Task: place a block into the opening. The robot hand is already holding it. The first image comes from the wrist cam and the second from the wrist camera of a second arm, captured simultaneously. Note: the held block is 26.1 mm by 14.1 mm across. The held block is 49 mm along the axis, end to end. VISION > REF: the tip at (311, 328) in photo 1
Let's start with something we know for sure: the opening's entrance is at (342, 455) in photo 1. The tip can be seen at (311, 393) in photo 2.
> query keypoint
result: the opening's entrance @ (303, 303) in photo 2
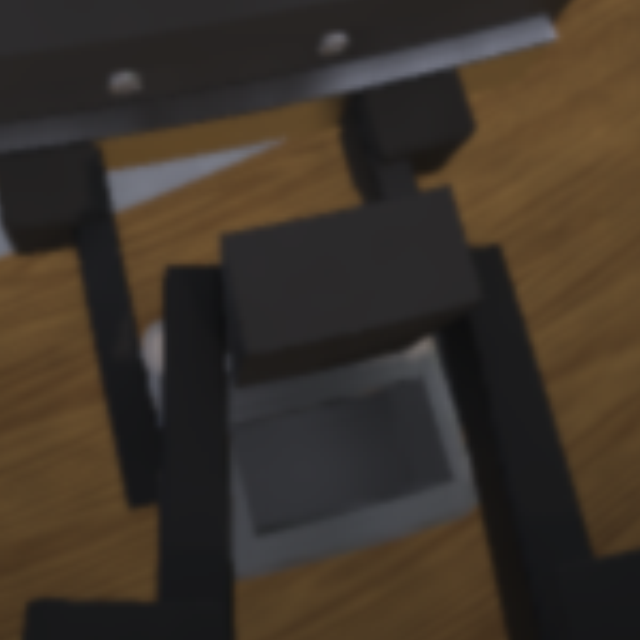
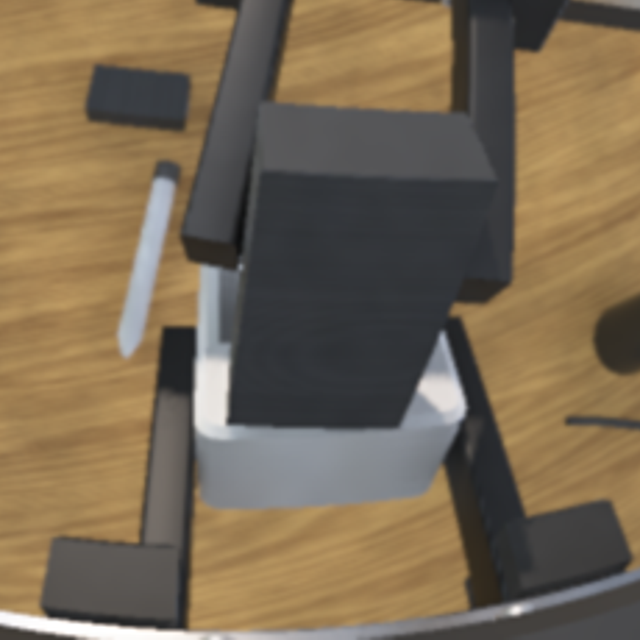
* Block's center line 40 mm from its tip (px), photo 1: (342, 283)
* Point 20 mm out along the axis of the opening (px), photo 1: (371, 450)
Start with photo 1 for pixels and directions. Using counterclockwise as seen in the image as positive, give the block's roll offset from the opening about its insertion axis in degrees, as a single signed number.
-2
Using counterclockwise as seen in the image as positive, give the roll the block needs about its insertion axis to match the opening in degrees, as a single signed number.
2
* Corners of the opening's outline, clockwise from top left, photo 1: (227, 424), (422, 373), (454, 481), (255, 537)
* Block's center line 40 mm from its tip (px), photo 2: (360, 203)
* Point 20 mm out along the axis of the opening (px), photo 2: (311, 221)
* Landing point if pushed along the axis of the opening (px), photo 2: (311, 396)
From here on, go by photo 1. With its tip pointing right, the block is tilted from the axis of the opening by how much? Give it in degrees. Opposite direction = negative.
4
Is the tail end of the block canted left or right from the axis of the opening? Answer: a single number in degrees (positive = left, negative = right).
4
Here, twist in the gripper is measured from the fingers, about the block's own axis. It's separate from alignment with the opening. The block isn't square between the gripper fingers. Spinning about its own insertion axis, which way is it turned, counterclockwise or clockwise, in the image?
counterclockwise
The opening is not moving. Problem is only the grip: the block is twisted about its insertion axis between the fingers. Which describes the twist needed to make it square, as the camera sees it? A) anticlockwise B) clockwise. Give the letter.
B
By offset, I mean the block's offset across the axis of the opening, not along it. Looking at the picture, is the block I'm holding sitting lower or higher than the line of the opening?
higher
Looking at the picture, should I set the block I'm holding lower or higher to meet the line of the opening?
lower
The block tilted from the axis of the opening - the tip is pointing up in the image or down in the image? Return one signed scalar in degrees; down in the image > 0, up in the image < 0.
-1
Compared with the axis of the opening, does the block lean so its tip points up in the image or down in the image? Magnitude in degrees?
Up, 1 degree
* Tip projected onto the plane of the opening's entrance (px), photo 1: (310, 329)
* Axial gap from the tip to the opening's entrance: 1 mm
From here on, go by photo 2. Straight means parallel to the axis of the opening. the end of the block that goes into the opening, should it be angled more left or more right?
right
